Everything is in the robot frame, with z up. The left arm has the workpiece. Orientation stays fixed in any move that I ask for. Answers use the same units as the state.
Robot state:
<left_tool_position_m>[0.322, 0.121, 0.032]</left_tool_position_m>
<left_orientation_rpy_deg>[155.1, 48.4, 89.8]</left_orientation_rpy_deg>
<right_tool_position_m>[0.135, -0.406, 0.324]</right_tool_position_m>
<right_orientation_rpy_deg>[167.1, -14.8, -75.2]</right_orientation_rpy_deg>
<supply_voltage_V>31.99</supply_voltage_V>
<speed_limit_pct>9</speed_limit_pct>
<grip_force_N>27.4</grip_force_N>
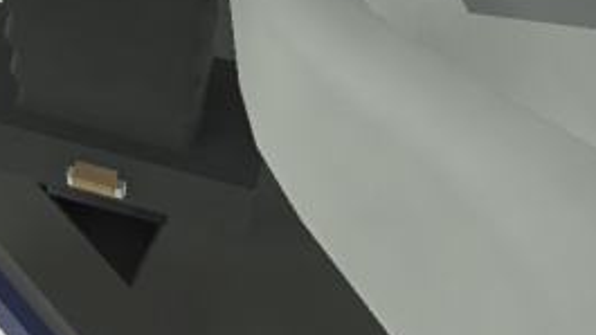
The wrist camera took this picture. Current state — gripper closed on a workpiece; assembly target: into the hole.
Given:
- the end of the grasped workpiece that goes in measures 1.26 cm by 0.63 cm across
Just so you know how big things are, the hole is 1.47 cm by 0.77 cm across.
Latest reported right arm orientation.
[167.1, -14.8, -75.2]
